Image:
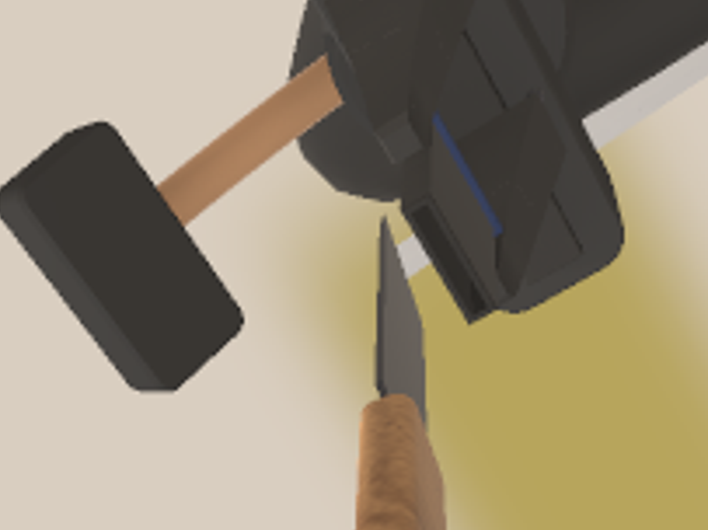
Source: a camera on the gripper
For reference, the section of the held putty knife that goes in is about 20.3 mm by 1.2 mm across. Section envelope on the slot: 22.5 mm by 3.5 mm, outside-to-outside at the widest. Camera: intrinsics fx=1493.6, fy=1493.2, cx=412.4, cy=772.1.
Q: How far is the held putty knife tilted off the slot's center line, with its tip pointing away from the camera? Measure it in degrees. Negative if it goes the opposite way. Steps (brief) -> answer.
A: If it were straight, the held putty knife would be seen about 21° from end-on
It's seen about 19° from end-on
Its tail end leans 21 - 19 = 2° nearer to the camera, so its tip points further from the camera
Answer: 2
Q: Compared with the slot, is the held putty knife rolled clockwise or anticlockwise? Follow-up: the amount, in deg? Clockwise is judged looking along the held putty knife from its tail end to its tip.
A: 12° clockwise
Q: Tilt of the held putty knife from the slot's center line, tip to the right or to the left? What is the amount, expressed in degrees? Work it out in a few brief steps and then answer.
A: Tip at (402, 269)
50 mm back along its center line: (402, 383)
If it were straight, that would be at (393, 388)
The difference has a component of 9.1 px to the right
At about 6.49 px/mm, that's 9.1 / 6.49 = 1.4 mm
Its tail end leans asin(1.4 / 50) = 2° that way, so its tip points to the left
Answer: 2° left
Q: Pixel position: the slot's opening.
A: (450, 261)
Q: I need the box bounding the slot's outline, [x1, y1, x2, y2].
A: [410, 203, 488, 316]
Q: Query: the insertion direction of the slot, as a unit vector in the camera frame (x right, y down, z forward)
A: [0.02, -0.63, 0.78]
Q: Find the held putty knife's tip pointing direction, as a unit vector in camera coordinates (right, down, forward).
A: [-0.01, -0.62, 0.79]
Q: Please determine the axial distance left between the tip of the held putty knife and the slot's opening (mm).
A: 9.4
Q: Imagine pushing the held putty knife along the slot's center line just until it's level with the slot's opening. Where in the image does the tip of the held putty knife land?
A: (403, 250)
